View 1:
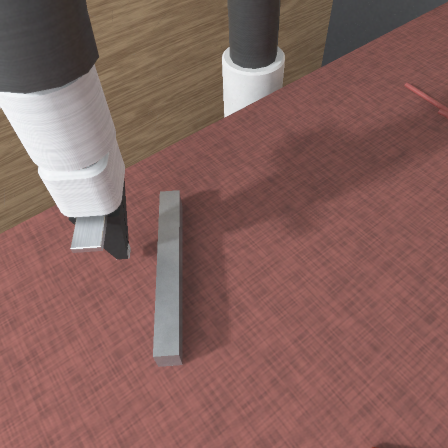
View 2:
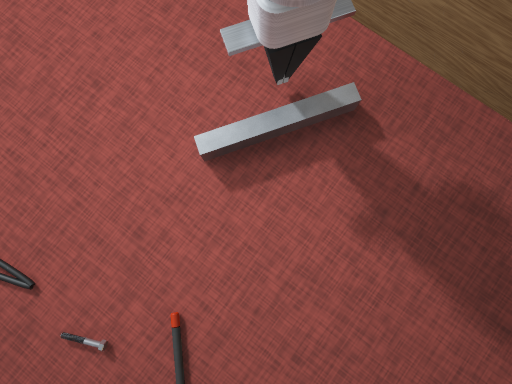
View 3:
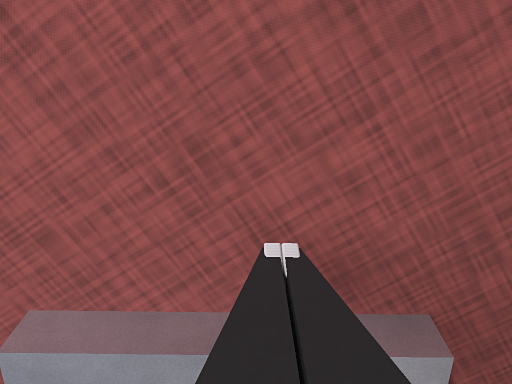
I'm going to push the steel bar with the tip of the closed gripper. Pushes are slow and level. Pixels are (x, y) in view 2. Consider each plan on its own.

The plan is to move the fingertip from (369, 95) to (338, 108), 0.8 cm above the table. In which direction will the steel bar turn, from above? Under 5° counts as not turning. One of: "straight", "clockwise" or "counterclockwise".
straight

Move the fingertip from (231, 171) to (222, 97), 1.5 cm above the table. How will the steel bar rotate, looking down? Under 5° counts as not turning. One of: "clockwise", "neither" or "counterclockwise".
clockwise

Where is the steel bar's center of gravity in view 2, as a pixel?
(277, 122)

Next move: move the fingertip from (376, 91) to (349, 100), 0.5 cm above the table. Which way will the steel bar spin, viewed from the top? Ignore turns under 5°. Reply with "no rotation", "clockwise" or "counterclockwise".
no rotation

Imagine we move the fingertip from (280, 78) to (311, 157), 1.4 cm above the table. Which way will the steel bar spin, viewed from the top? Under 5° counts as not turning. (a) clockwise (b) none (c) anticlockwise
a

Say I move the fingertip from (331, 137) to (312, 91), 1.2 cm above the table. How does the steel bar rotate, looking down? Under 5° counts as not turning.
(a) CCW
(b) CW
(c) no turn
a

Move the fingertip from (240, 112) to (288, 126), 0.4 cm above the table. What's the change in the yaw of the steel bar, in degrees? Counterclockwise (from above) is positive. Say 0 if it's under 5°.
0

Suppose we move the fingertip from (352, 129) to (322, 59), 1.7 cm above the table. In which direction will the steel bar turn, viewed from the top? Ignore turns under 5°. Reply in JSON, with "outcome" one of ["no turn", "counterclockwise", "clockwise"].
{"outcome": "counterclockwise"}

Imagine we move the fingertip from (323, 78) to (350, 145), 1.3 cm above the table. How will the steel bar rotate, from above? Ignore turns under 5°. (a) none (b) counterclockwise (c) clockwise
c
